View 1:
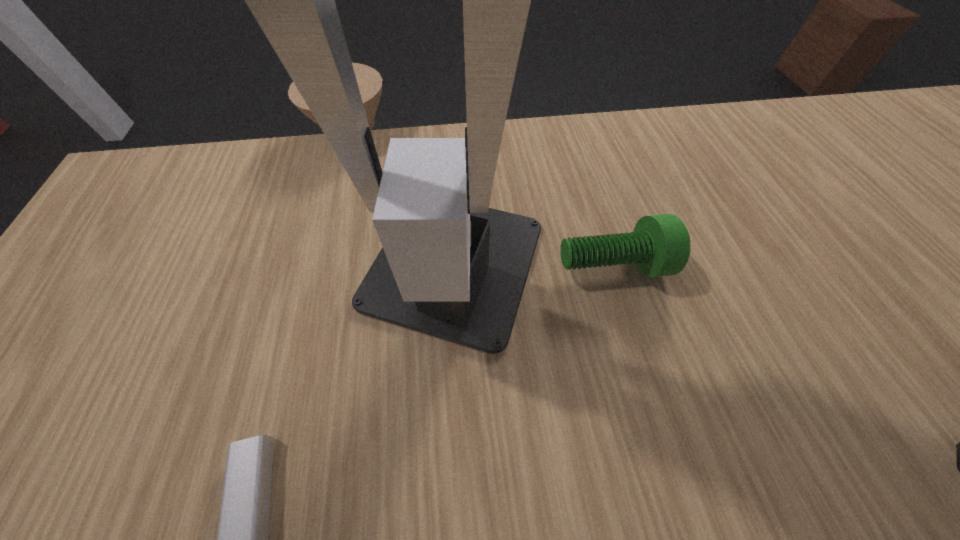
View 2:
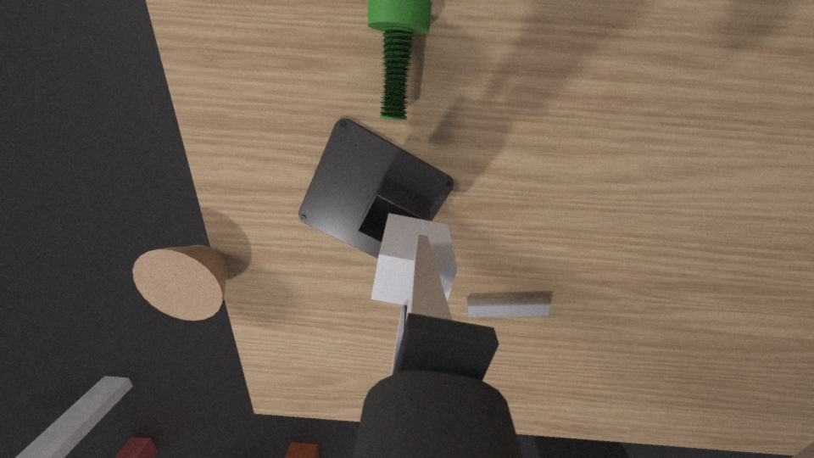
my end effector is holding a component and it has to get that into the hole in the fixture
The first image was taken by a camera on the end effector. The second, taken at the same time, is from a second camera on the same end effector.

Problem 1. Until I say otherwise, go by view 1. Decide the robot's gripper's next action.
Twist the component 18 degrees clockwise, as seen from its back end. Shift the component 6.0 mm right and 14.4 mm to the far side. Then guide it straight in.
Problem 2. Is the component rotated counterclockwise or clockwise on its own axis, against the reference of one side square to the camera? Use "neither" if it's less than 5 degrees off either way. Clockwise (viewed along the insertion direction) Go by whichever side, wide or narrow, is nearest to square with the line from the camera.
Clockwise
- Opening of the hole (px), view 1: (448, 242)
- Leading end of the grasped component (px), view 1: (439, 263)
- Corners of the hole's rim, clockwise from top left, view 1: (436, 207), (488, 219), (462, 283), (404, 267)
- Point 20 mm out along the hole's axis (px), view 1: (445, 215)
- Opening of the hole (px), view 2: (393, 227)
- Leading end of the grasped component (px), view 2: (414, 237)
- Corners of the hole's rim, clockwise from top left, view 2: (376, 195), (430, 223), (409, 256), (358, 230)
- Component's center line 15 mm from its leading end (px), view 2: (413, 248)
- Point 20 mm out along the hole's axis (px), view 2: (391, 240)
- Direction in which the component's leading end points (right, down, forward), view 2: [0.03, -0.43, 0.90]
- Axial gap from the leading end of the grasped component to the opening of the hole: 2.9 mm
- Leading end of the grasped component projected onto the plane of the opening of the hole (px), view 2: (414, 235)
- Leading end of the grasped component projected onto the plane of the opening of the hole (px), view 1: (439, 266)
